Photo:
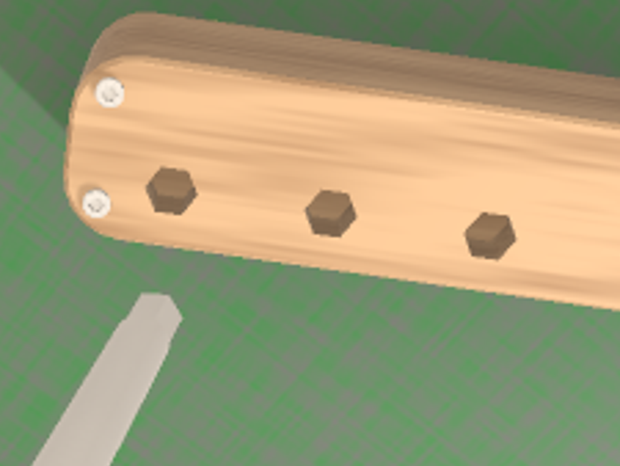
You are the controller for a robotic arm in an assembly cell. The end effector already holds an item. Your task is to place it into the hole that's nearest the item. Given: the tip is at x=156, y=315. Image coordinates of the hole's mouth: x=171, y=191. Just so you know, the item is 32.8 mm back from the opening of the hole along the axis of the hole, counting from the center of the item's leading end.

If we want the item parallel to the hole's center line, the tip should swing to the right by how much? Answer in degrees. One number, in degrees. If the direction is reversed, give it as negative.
-8

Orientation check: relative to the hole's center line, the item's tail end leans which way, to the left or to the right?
left

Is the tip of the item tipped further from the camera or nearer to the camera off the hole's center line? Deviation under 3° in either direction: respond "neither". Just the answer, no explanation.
neither

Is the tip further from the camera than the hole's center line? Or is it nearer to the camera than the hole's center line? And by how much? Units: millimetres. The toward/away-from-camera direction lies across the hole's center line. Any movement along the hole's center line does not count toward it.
further, 6.6 mm

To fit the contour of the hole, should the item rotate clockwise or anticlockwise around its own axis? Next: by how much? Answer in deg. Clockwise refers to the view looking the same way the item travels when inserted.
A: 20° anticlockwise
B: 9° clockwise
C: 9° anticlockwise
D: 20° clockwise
B

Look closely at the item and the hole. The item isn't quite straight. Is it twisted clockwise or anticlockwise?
anticlockwise
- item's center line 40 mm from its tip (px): x=87, y=438
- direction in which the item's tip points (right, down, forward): [0.20, -0.43, 0.88]
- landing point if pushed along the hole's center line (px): x=167, y=234
